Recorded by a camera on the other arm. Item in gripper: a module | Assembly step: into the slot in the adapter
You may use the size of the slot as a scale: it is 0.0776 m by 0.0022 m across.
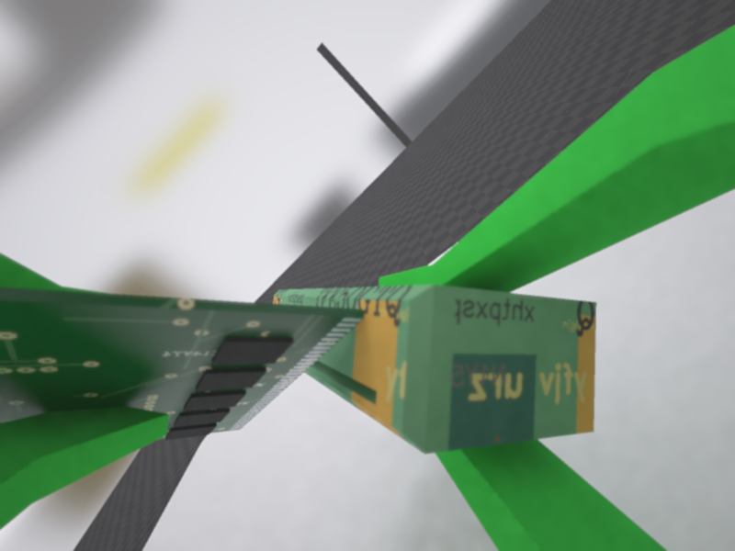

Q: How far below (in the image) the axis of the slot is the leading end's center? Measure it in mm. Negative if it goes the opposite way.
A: 6.6
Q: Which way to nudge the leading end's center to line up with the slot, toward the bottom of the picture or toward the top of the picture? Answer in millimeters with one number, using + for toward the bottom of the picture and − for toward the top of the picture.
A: -6.6
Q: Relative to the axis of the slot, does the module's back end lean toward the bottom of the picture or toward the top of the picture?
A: Down
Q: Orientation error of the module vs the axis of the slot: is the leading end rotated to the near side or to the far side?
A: Far side
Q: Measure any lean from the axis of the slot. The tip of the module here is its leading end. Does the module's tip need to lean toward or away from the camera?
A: It needs to lean toward the camera.
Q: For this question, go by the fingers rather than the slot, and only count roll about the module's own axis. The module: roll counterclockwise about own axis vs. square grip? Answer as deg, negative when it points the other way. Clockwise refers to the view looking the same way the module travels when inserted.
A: 30.6
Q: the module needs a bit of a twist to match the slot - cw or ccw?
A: cw
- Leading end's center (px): (284, 386)
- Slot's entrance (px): (304, 358)
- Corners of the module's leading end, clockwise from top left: (242, 422), (359, 313), (361, 321), (242, 428)
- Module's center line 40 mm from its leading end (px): (77, 400)
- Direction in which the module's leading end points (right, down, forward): [0.83, 0.10, 0.55]
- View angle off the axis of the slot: 73.0°
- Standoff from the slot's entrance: 4.5 mm
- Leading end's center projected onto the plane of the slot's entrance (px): (302, 386)
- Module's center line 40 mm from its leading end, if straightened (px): (82, 392)
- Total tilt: 7.5°
